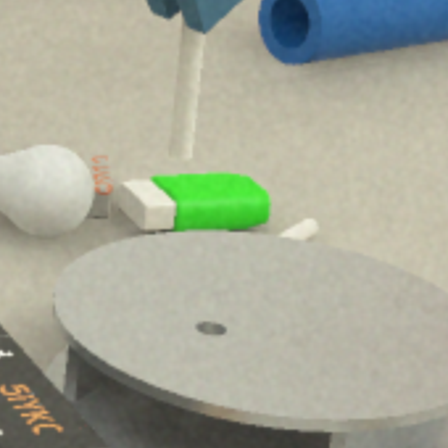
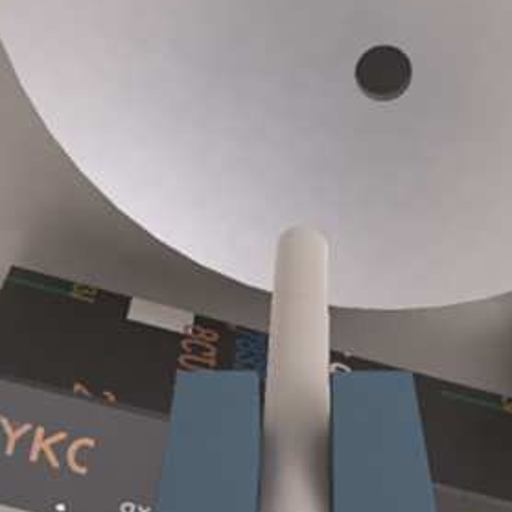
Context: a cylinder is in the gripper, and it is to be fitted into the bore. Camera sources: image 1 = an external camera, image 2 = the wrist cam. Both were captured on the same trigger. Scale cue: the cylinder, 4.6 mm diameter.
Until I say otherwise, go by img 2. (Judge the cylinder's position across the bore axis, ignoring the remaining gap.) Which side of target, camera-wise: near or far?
Far.
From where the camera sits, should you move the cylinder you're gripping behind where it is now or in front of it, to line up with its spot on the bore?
In front
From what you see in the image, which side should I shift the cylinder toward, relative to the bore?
The right
